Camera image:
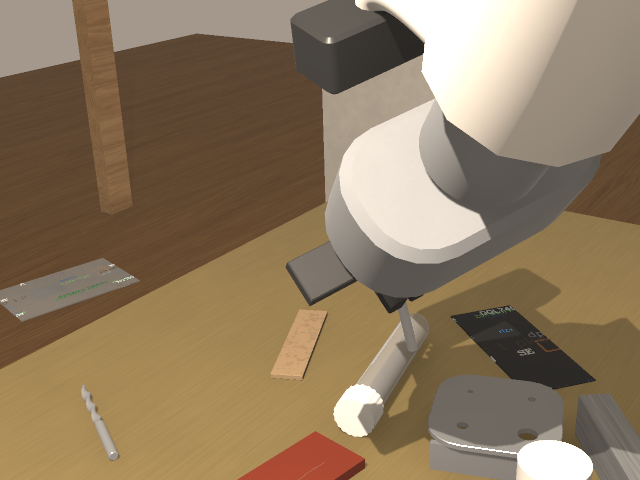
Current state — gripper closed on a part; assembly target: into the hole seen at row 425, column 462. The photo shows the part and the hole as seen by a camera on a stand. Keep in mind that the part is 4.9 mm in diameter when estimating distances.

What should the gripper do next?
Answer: Swing the part's top 12° right and 8° away from the camera, pivoting on its leading end. Move the part 24.5 mm right and 30.8 mm towards the camera. Then push it straight in.
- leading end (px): [412, 349]
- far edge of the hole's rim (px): [462, 422]
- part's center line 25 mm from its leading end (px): [402, 308]
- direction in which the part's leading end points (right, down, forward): [0.25, 0.85, 0.47]
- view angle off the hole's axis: 55°
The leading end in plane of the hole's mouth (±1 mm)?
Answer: no
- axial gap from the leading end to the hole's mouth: 22.0 mm
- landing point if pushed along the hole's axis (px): [412, 387]
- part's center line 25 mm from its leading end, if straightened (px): [413, 304]
